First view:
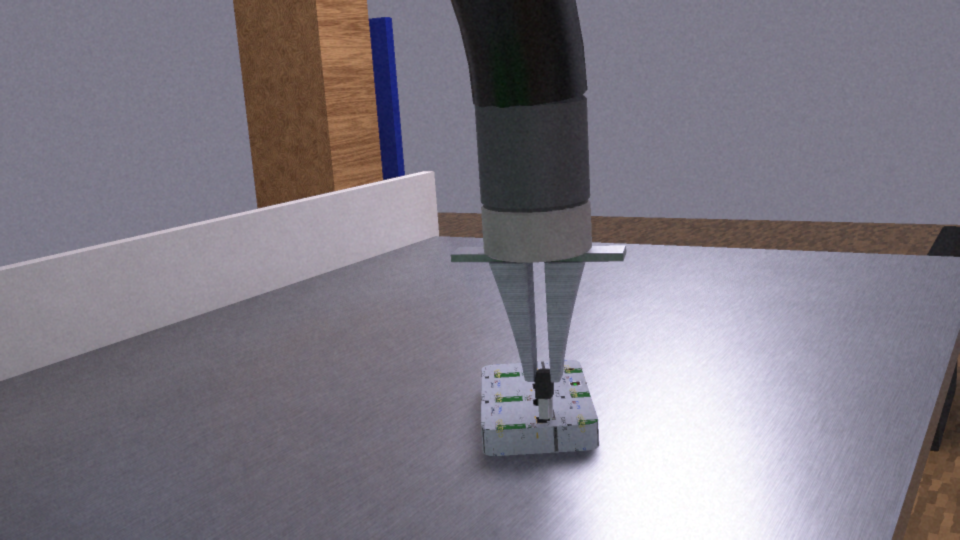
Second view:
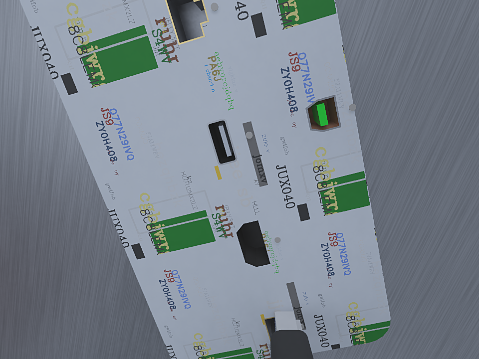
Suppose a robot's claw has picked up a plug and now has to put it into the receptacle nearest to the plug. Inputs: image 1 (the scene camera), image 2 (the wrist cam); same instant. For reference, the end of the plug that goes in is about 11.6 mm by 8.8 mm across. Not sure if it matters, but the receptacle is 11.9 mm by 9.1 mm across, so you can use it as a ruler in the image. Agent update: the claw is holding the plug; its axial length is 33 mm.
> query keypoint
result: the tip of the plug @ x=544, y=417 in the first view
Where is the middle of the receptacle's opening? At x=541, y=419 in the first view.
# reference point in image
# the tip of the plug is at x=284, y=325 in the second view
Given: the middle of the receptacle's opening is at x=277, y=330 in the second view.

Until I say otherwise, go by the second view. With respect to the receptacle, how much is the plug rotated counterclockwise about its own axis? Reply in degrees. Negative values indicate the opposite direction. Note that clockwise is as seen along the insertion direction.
-13
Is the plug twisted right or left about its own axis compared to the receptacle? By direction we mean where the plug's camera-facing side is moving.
Right
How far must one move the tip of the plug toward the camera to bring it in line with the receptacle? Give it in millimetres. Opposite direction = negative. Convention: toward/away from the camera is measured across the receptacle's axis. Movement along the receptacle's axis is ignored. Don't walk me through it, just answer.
-2.8
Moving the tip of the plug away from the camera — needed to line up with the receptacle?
Yes
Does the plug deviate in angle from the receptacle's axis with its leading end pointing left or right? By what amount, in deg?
Left, 1°
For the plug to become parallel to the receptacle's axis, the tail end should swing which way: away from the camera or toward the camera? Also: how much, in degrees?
Away, 7°
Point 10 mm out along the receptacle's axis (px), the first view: x=540, y=406
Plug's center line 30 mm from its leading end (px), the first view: x=544, y=375
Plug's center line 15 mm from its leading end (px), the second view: x=289, y=354
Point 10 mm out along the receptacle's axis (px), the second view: x=280, y=352
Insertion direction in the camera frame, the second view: [0.04, -0.31, 0.95]
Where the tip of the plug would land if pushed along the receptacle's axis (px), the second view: x=283, y=324
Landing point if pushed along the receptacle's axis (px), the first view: x=545, y=418
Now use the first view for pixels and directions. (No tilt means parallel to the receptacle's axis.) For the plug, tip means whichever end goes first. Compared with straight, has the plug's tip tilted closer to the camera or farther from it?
Closer to the camera.
